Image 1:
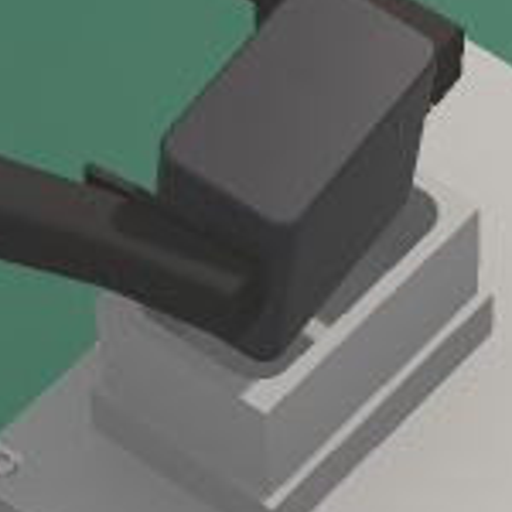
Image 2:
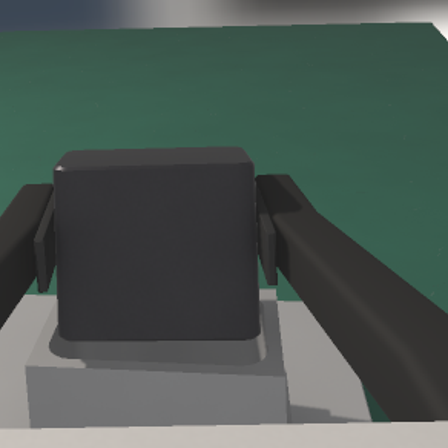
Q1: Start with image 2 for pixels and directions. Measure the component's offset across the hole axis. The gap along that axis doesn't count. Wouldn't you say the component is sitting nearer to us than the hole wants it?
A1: Yes
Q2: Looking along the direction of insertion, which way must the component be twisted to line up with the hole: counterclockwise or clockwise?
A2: clockwise
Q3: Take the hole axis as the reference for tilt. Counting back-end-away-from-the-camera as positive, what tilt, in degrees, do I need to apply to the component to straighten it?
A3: -9 degrees
